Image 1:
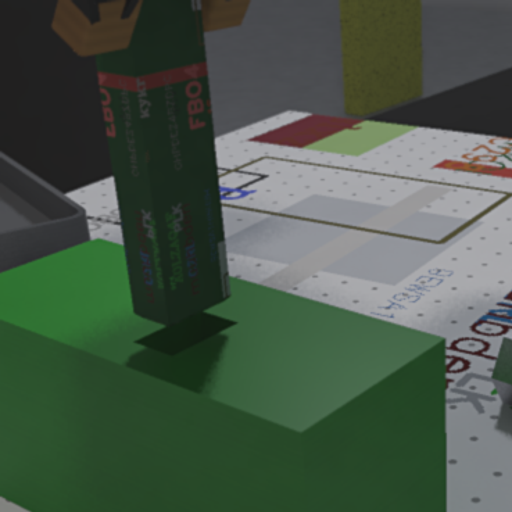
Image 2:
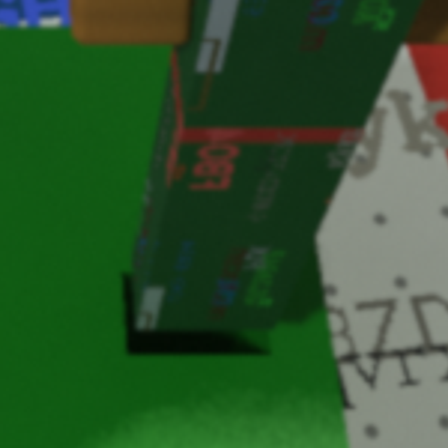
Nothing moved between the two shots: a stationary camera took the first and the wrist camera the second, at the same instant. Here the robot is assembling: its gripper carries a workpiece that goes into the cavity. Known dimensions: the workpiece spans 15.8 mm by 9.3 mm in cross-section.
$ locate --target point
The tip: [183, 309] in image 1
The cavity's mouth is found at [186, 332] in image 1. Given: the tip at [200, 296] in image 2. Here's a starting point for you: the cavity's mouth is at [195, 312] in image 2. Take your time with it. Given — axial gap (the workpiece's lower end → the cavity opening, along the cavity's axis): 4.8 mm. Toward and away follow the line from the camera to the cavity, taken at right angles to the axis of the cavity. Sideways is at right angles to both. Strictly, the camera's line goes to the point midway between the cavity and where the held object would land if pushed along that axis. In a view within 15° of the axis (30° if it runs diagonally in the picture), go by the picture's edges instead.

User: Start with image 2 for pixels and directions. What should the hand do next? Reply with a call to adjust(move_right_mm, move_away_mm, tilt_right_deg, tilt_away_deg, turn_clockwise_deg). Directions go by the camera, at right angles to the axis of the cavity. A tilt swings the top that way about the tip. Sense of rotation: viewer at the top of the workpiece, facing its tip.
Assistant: adjust(0.0, 0.0, 0, 0, 0)
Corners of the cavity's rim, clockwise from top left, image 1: [132, 342], [200, 310], [239, 322], [172, 356]
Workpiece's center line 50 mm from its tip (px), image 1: [149, 38]
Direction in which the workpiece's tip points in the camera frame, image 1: [0.01, 0.90, 0.43]
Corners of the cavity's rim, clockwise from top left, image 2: [121, 271], [261, 271], [271, 354], [126, 354]
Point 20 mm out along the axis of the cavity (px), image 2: [218, 237]
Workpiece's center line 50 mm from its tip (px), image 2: [277, 53]
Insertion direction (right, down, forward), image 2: [0.00, 0.57, 0.82]
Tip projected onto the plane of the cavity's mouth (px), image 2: [195, 312]
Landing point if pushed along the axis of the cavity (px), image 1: [186, 332]
